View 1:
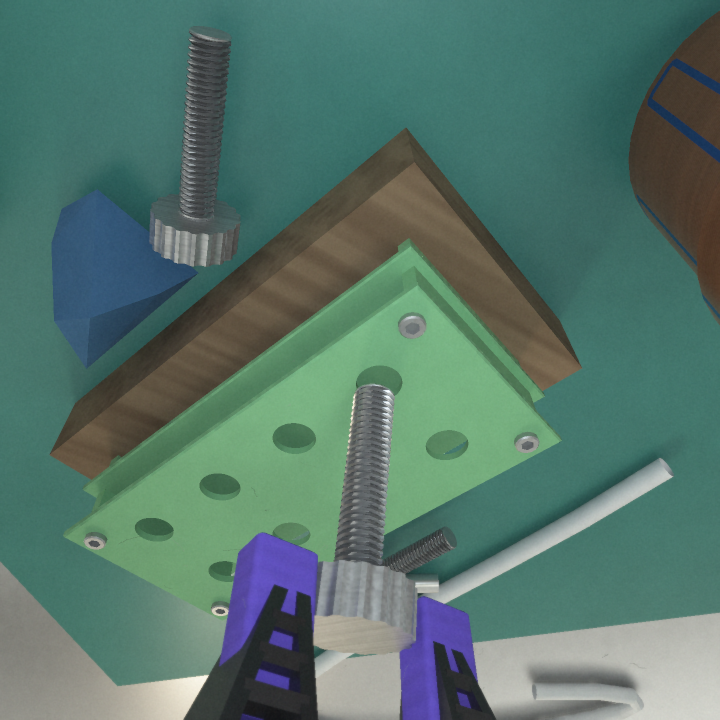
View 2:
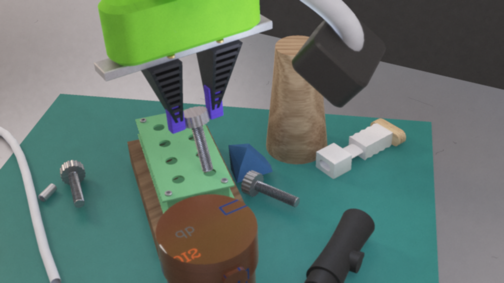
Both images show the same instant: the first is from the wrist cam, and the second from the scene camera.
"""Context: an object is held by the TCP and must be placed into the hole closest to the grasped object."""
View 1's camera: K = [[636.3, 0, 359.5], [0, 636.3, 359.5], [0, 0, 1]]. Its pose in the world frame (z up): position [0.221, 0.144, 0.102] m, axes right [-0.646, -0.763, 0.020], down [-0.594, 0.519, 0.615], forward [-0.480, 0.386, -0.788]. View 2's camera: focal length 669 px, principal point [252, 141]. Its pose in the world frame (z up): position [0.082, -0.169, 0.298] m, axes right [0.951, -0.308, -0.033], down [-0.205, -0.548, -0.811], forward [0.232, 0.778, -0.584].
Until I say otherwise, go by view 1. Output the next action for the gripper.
Tilt the object's rear end 7° to the right and 13° toward the viewer, pivoting on its leading end. Shift the object 1.0 mm to the right and 1.7 mm toward the viewer. Then push it straight in.
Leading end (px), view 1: [374, 394]
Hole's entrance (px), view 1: [379, 383]
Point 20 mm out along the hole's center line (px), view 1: [384, 460]
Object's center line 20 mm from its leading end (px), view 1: [365, 488]
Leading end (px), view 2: [207, 169]
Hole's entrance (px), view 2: [209, 172]
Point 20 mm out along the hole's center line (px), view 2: [207, 149]
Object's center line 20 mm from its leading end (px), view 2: [201, 144]
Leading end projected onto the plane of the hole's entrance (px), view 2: [208, 171]
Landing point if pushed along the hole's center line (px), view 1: [374, 390]
